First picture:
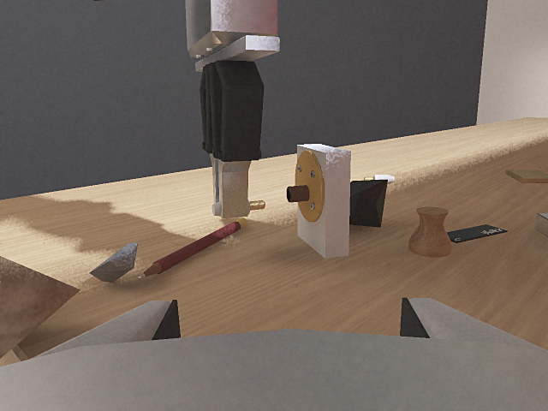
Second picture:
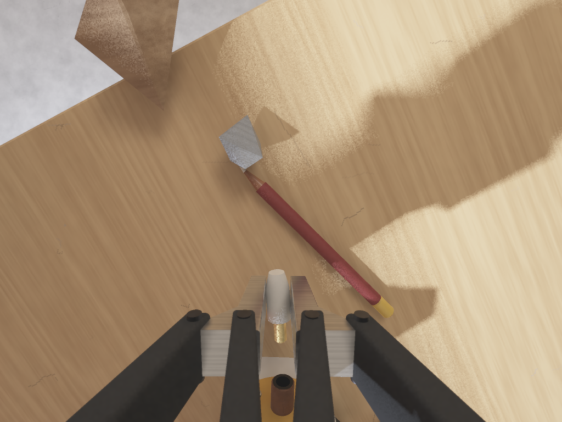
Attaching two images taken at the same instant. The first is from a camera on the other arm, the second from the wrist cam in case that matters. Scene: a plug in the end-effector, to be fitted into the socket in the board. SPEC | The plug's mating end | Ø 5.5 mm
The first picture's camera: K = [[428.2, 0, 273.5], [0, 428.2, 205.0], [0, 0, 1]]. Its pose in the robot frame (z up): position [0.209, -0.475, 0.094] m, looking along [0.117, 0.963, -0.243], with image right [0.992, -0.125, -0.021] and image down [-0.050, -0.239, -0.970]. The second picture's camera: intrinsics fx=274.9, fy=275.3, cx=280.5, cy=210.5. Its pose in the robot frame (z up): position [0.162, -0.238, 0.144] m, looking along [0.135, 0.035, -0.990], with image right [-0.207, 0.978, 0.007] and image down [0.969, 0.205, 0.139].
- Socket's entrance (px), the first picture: (288, 194)
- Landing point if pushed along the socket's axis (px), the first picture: (289, 202)
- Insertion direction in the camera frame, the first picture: [0.95, -0.09, 0.28]
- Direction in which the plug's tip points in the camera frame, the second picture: [0.06, 0.99, 0.15]
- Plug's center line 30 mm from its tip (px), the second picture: (276, 276)
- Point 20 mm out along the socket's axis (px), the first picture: (257, 197)
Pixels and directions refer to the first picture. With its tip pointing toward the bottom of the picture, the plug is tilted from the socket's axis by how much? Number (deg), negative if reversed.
-1
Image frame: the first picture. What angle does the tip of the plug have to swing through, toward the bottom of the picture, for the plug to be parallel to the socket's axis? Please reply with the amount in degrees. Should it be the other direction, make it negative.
+1
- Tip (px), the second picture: (280, 340)
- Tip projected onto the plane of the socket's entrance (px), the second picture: (279, 374)
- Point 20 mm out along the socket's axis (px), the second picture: (284, 339)
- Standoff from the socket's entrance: 16.3 mm
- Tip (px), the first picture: (264, 204)
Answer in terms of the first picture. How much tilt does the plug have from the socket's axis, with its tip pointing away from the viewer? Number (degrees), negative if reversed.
+5
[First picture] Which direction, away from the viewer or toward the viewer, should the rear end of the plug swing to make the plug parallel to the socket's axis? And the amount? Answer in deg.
Away, 5°
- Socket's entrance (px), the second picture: (282, 381)
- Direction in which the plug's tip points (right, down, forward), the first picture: [0.92, -0.10, 0.37]
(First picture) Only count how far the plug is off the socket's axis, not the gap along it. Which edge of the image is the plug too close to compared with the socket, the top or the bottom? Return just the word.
bottom
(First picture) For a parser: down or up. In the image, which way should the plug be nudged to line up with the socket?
up
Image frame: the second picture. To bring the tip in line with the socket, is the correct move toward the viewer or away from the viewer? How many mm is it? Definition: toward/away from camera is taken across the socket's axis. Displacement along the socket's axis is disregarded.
Toward, 4.4 mm
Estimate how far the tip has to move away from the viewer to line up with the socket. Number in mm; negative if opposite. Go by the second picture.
-4.4
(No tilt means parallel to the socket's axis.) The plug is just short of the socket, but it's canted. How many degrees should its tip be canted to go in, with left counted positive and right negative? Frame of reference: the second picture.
+5°
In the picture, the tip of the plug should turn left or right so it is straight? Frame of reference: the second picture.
left
